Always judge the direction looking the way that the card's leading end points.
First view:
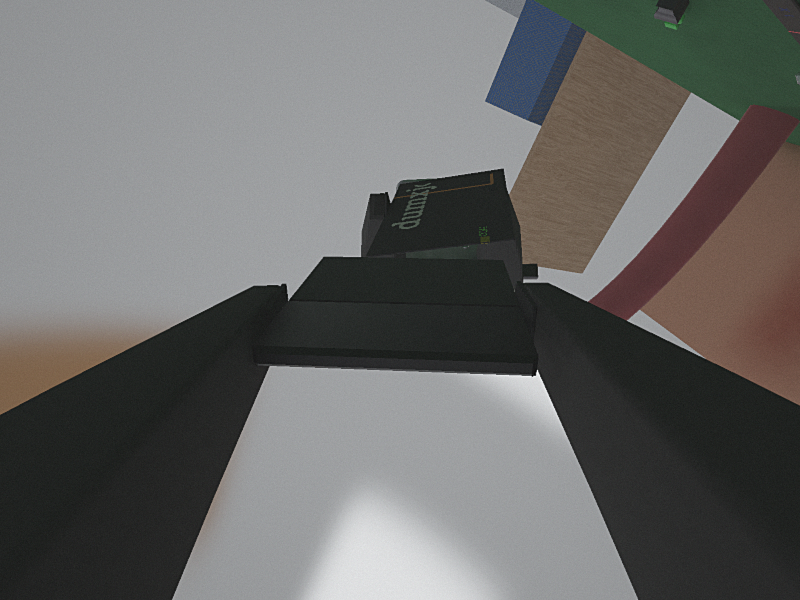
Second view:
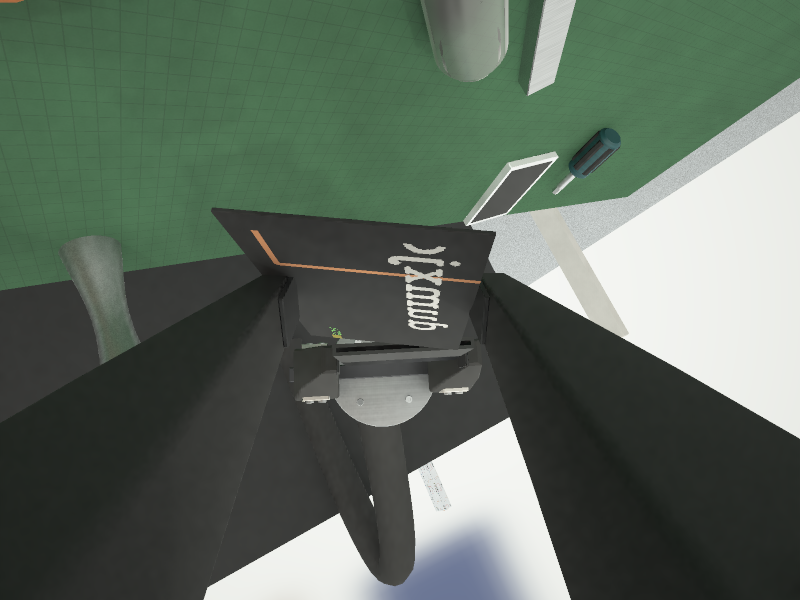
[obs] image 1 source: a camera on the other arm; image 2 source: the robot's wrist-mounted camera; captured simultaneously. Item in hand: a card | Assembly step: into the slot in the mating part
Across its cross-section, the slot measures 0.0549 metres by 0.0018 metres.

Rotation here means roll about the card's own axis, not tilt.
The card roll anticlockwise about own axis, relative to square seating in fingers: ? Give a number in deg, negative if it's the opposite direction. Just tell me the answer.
-8
